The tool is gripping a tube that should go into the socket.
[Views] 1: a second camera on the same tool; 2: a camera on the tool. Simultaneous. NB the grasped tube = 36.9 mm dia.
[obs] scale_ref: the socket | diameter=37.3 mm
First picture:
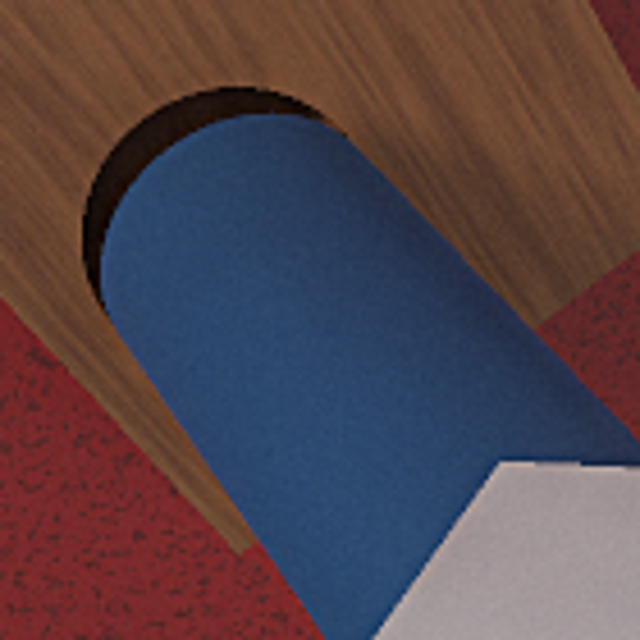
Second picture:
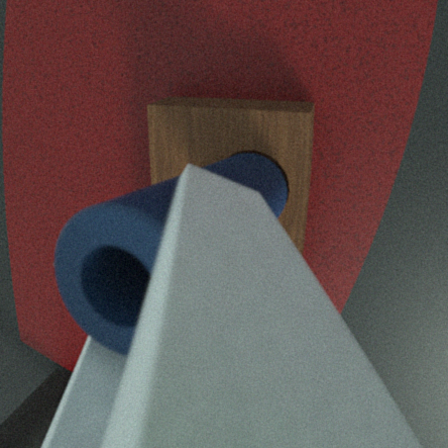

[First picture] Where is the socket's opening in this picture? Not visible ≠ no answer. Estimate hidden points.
(235, 235)

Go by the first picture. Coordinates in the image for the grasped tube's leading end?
(249, 254)

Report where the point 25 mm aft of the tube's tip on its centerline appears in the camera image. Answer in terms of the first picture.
(337, 361)

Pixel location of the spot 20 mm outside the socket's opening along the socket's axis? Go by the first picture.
(281, 295)

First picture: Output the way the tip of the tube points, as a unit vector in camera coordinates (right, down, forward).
[-0.53, -0.59, 0.61]

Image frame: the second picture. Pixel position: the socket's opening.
(251, 187)

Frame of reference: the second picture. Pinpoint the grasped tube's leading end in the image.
(247, 192)

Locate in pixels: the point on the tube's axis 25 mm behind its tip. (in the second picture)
(233, 203)

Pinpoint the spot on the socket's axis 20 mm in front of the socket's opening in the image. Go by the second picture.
(240, 204)

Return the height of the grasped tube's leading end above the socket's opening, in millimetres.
6.6

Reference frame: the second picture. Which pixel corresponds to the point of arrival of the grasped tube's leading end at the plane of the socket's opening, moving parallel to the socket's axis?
(251, 187)

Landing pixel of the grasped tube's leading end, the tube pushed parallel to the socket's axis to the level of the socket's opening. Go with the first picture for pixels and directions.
(235, 235)

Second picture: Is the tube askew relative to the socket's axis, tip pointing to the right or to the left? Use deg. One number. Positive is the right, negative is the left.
+1

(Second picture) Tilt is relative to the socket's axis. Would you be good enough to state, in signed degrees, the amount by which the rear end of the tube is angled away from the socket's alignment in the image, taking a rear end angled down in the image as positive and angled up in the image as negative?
-11°

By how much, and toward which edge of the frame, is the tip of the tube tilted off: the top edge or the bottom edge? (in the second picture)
11° toward the bottom edge

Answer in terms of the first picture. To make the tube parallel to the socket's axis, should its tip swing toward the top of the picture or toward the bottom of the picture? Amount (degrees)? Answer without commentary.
10° down

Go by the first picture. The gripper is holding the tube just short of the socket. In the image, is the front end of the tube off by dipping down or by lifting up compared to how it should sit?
up
